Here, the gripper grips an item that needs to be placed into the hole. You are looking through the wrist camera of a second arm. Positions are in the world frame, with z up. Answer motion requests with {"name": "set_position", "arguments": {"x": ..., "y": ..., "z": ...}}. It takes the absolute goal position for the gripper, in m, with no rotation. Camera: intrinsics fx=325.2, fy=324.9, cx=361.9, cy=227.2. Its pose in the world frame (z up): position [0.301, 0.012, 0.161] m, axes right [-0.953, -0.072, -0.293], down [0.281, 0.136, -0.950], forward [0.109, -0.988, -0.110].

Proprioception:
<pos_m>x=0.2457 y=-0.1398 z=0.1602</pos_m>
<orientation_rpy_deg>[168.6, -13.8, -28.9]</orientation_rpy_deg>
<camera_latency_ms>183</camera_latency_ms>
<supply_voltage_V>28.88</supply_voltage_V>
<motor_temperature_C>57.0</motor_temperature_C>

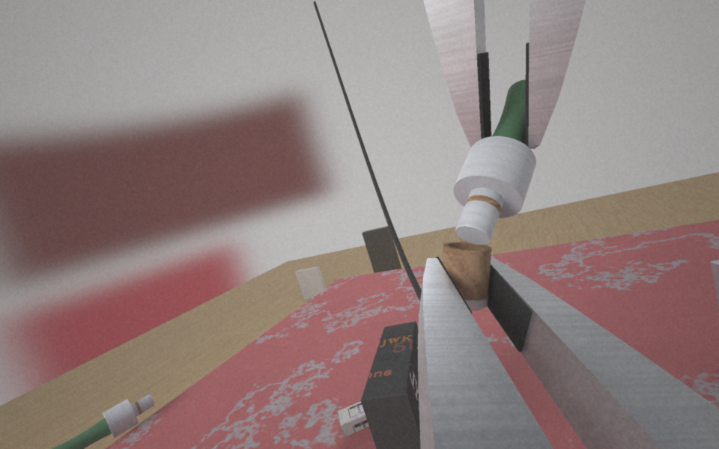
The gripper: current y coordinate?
-0.1398

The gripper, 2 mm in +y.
{"name": "set_position", "arguments": {"x": 0.2457, "y": -0.1378, "z": 0.1602}}
